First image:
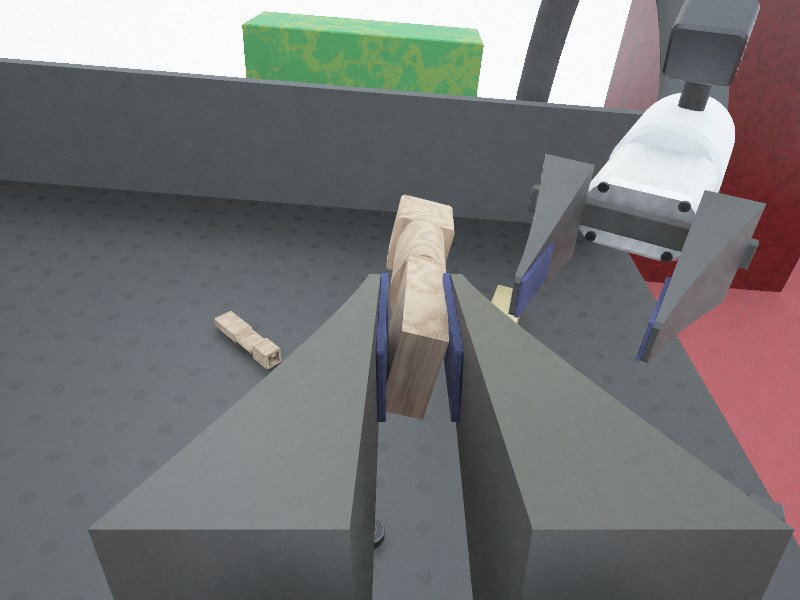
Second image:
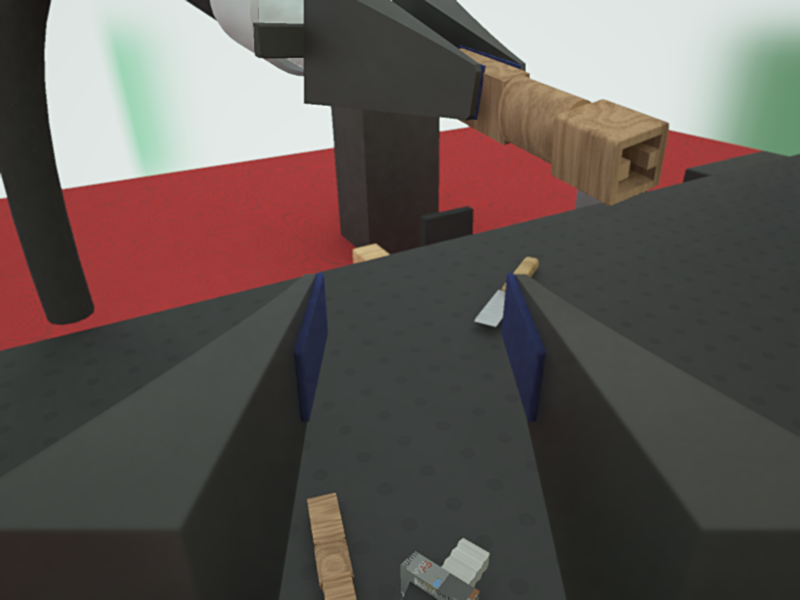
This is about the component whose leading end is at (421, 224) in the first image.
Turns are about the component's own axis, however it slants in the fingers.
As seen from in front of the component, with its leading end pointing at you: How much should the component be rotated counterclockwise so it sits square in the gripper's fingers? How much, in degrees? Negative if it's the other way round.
-13.7
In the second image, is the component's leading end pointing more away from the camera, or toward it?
toward
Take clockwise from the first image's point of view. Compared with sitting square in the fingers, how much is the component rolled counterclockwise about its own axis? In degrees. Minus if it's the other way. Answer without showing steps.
-13.7
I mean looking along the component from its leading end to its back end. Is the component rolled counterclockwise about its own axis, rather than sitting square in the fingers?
yes
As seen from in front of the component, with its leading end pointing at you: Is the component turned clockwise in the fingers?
no
